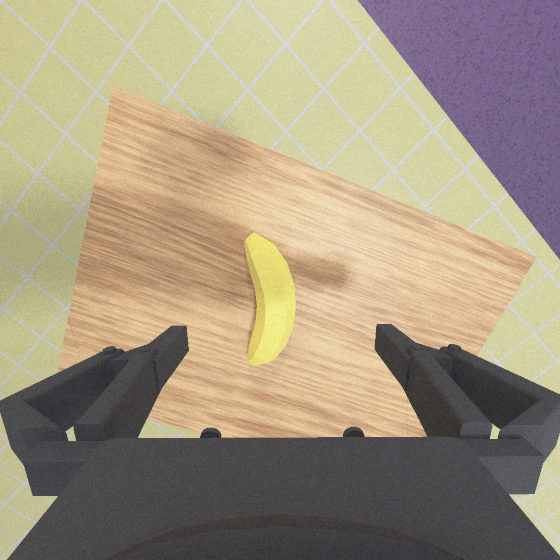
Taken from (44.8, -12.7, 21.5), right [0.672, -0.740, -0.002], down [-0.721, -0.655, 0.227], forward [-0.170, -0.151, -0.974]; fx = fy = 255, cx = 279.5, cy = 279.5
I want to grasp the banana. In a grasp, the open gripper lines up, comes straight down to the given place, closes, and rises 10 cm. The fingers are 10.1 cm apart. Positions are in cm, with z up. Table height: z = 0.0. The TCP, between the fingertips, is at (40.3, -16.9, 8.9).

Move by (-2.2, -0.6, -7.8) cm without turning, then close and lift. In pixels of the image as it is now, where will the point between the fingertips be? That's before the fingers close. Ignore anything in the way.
(269, 318)

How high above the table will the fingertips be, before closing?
1.1 cm

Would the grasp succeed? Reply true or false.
true

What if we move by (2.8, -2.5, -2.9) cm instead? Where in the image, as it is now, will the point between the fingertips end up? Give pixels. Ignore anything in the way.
(339, 312)

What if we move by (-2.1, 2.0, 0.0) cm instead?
(227, 341)

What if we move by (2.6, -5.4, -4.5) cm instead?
(360, 332)

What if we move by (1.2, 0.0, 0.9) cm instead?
(298, 330)

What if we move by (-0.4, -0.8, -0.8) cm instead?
(286, 345)

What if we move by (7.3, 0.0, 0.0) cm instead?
(382, 236)

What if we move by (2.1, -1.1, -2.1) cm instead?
(318, 310)

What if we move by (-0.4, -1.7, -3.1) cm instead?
(295, 337)
